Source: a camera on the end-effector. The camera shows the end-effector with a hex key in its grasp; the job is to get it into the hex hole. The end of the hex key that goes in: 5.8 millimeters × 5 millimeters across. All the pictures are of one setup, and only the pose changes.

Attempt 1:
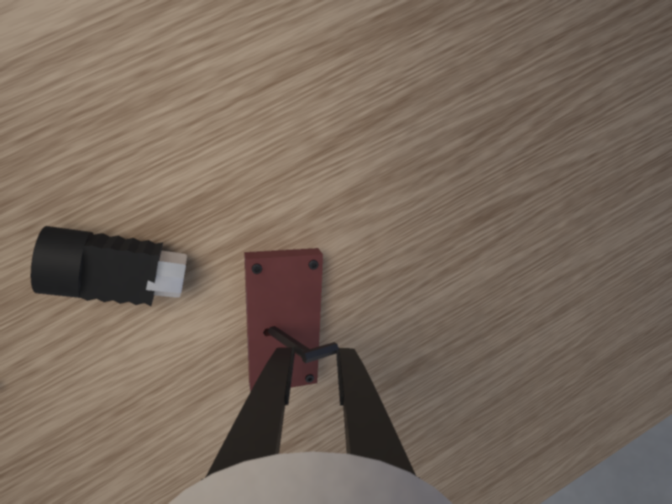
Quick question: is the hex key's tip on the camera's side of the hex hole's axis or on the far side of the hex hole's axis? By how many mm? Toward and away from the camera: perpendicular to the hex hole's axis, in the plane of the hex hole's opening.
camera's side, 0.9 mm

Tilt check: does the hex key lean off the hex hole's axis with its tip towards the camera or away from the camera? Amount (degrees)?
away, 10.0°

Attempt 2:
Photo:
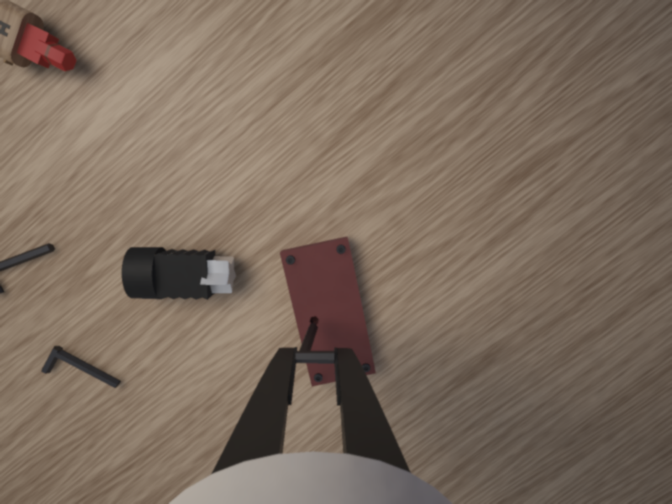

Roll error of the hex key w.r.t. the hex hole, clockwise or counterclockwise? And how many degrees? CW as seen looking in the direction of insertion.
clockwise, 11.1°

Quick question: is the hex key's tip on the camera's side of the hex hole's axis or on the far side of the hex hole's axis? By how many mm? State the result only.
camera's side, 0.2 mm

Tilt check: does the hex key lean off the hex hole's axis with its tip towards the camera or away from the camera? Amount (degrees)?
away, 1.4°

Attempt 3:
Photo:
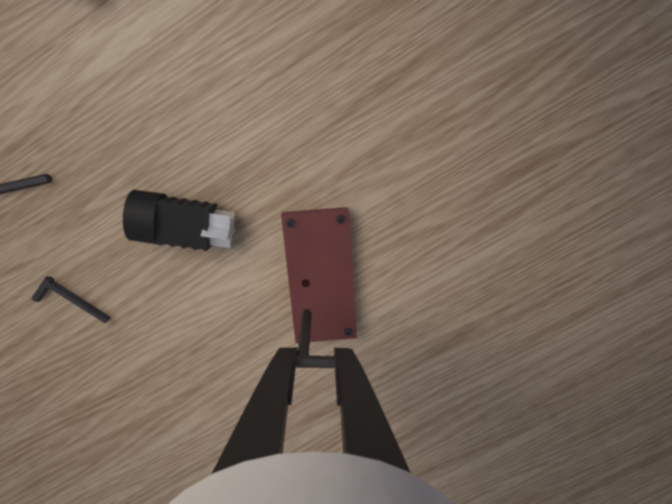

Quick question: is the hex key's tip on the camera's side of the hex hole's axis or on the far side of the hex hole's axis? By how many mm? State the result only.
far side, 7.2 mm

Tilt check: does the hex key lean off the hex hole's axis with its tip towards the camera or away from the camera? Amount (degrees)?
towards, 6.8°

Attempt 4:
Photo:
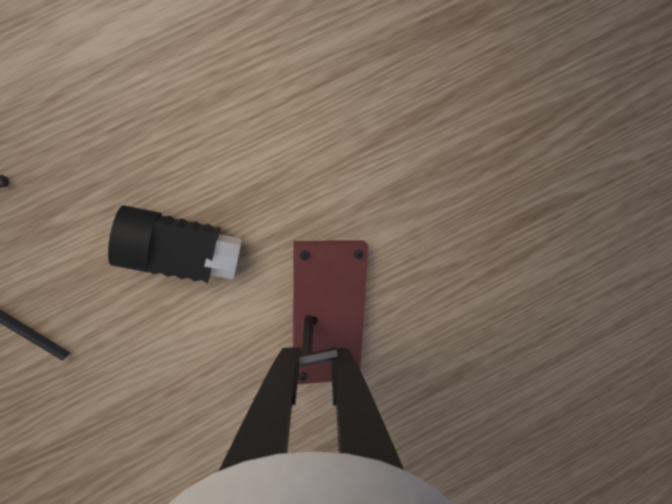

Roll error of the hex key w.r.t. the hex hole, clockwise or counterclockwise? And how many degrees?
counterclockwise, 14.3°

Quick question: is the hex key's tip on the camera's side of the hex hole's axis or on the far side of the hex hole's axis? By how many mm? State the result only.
camera's side, 2.1 mm

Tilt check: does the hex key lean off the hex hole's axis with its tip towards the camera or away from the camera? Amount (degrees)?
away, 2.4°

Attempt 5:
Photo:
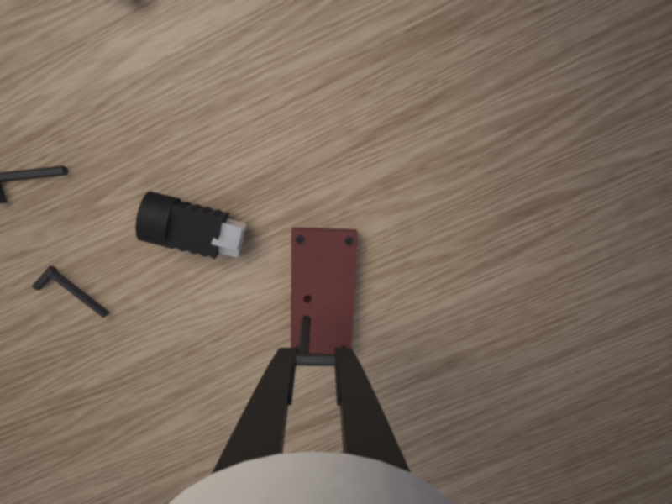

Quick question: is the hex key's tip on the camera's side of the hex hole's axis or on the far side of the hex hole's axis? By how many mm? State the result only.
0.0 mm

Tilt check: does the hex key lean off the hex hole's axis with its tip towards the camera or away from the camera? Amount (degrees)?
0.0°
